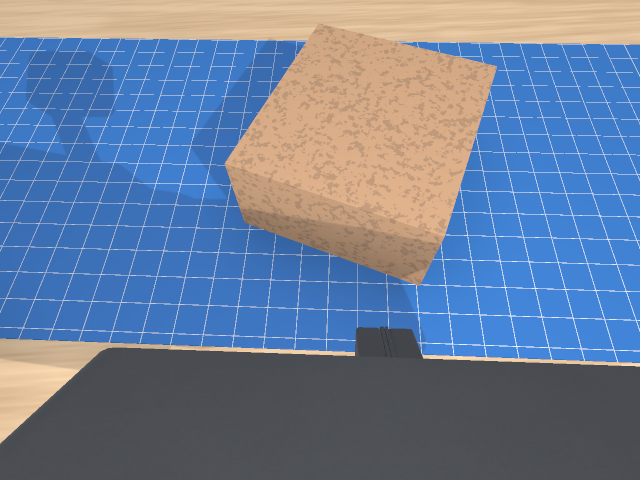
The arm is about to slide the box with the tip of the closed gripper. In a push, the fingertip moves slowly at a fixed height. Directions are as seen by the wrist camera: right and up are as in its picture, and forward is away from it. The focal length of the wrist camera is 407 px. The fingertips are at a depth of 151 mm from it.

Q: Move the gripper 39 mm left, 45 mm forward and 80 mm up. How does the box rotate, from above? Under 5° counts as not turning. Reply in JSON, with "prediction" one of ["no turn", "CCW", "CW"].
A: {"prediction": "CW"}

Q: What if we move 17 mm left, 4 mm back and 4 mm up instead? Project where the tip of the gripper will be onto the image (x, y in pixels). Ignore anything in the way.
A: (338, 333)

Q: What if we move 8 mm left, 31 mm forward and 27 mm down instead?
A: (354, 384)

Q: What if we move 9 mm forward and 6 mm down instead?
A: (379, 350)

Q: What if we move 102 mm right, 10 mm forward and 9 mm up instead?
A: (635, 311)

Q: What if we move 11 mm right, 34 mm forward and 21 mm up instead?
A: (395, 276)
